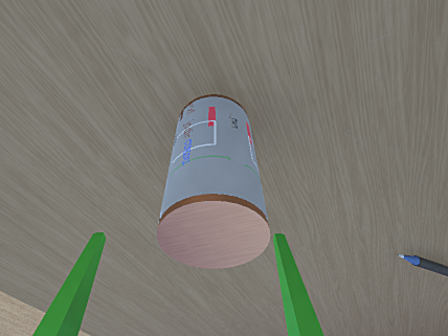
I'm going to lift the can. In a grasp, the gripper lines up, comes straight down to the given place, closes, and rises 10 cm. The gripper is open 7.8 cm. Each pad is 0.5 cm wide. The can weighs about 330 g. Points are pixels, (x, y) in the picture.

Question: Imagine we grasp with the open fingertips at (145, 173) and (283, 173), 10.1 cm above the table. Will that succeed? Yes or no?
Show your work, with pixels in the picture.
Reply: Way in: clear.
The fingers overlap it by 2.1 cm from their tips.
They meet a corner or a slope.
That's too steep for friction to hold.
Answer: No
